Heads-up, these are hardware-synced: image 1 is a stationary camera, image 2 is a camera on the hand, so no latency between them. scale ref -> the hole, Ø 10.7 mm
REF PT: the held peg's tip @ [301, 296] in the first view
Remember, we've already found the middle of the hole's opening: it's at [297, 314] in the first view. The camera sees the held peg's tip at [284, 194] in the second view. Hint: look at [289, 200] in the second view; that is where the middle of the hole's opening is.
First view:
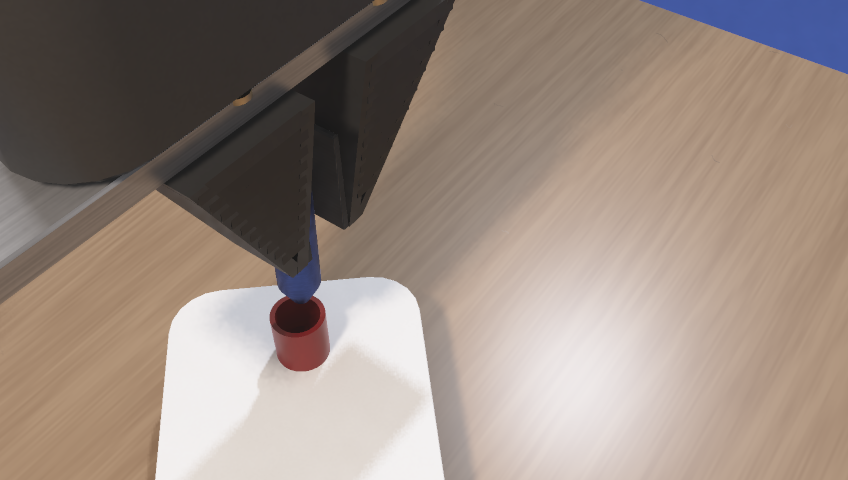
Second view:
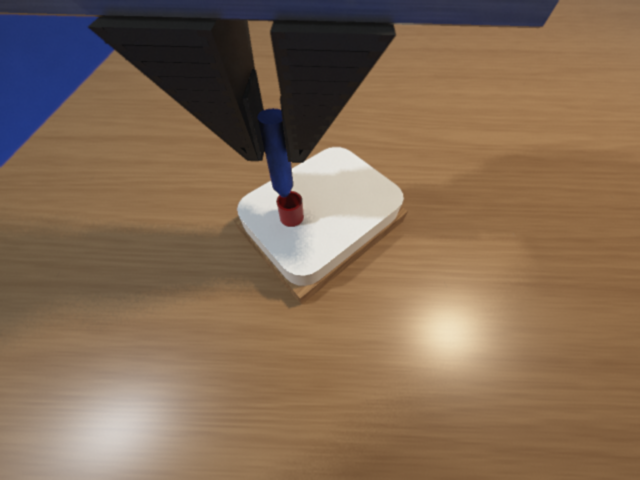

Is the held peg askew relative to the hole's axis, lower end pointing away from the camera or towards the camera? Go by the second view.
towards

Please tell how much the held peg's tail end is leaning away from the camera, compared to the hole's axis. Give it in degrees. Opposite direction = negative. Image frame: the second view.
2
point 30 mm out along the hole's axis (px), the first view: [282, 227]
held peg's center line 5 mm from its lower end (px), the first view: [299, 283]
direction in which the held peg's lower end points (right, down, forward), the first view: [-0.02, 0.66, 0.75]
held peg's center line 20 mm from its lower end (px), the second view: [278, 160]
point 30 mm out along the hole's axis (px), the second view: [282, 151]
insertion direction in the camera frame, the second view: [-0.01, 0.52, 0.85]
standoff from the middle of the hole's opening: 4.7 mm
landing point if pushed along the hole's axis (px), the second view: [285, 200]
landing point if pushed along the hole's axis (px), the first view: [303, 309]

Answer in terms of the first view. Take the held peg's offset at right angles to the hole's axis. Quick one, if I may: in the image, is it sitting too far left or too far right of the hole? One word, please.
right

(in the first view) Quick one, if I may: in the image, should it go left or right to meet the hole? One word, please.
left

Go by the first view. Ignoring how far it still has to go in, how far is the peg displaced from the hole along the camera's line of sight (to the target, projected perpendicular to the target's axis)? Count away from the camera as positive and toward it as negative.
+1.3 mm

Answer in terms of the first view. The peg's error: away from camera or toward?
Away from the camera.
